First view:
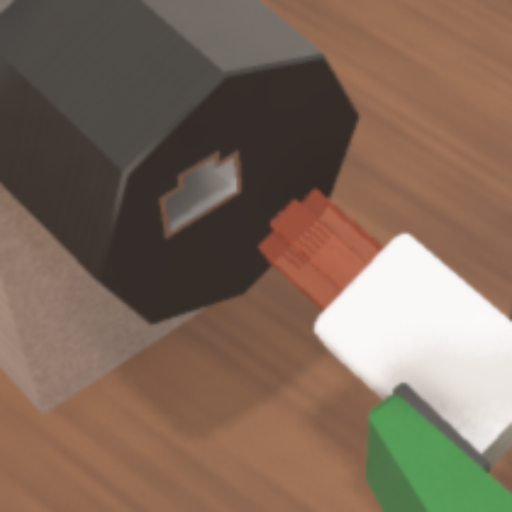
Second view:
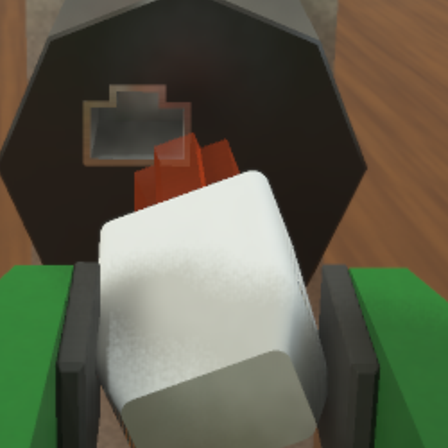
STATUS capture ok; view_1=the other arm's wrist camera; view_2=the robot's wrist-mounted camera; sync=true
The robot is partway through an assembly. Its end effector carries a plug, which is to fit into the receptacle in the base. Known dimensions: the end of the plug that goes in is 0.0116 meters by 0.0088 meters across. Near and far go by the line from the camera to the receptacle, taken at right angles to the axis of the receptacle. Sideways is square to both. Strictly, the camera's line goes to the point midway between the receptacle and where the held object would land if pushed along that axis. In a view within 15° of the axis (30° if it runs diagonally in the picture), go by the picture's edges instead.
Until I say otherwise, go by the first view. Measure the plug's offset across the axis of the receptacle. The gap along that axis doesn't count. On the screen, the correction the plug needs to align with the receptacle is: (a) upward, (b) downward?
(b) downward
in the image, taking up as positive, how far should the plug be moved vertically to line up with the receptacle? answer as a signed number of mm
-5.4 mm
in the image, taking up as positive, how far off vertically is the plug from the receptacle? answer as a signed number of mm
+5.4 mm
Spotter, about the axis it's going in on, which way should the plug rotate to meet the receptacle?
Clockwise
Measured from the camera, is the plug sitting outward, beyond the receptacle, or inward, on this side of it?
Outward
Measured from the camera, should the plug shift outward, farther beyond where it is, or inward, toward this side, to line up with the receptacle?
Inward
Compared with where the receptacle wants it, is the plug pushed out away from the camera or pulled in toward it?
Pushed out
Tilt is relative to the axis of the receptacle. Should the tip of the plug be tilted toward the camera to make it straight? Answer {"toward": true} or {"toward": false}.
{"toward": false}
